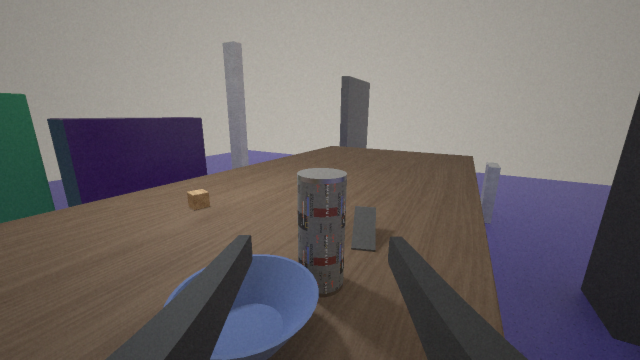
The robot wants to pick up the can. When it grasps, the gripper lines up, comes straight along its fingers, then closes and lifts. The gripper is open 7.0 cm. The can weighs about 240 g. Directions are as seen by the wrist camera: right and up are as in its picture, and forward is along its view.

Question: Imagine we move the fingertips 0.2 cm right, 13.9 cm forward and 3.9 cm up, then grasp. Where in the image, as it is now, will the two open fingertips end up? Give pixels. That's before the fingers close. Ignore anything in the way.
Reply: [289, 175] and [355, 176]

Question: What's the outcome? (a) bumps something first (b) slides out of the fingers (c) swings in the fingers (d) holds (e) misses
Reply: d
